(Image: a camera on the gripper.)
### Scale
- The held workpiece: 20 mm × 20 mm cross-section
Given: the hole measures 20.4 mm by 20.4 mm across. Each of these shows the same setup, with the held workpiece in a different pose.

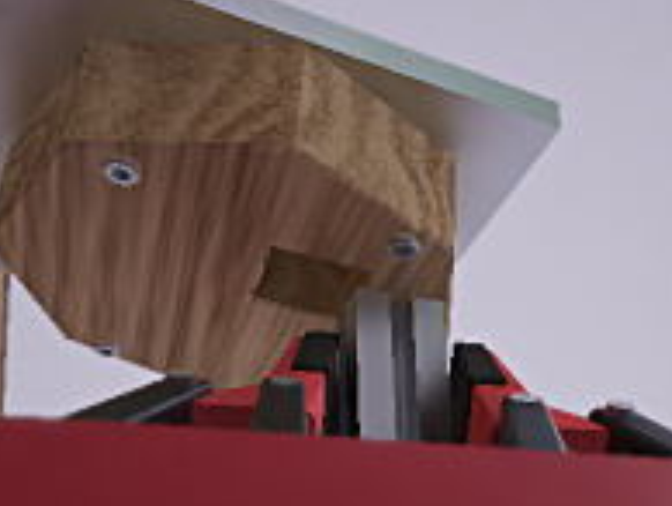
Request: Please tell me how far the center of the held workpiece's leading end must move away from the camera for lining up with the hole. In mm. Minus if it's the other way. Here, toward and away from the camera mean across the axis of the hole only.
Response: -5

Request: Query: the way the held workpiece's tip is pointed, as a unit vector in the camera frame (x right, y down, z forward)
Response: [-0.05, -0.93, 0.36]

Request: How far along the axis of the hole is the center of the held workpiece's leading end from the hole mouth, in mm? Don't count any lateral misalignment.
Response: 3 mm

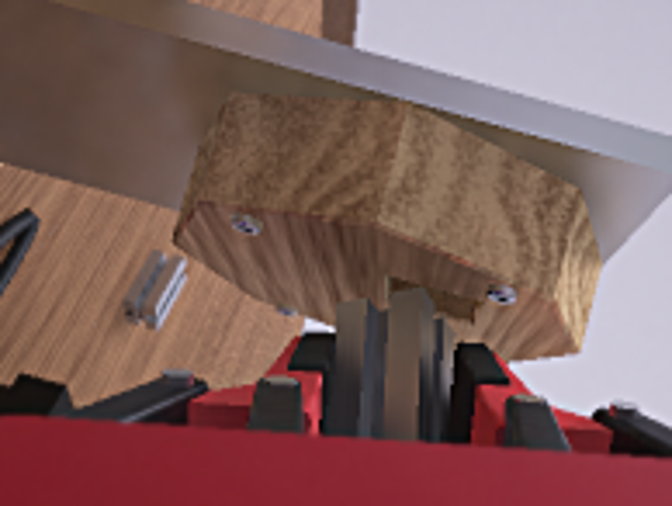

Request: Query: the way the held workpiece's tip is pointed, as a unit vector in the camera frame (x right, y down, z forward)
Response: [0.03, -0.92, 0.39]

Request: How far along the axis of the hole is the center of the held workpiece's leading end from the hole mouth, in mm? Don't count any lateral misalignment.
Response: 7 mm

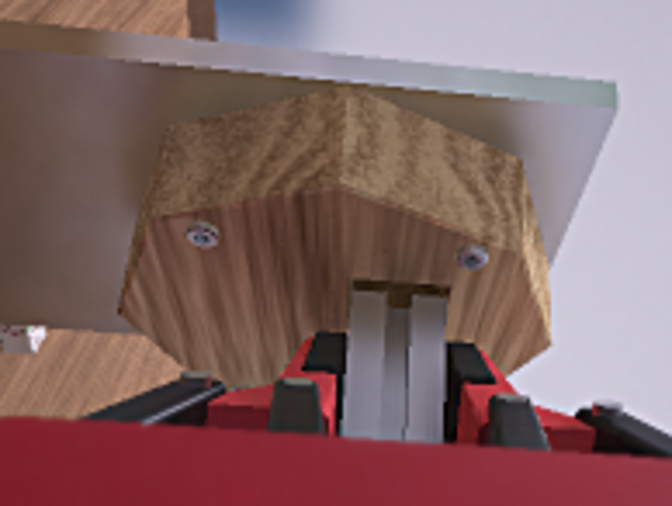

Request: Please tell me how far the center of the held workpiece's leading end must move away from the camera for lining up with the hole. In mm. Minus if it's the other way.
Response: 0

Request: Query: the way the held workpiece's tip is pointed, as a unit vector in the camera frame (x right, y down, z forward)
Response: [0.03, -0.92, 0.39]

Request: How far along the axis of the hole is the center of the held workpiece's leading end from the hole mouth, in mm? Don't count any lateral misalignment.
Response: 2 mm
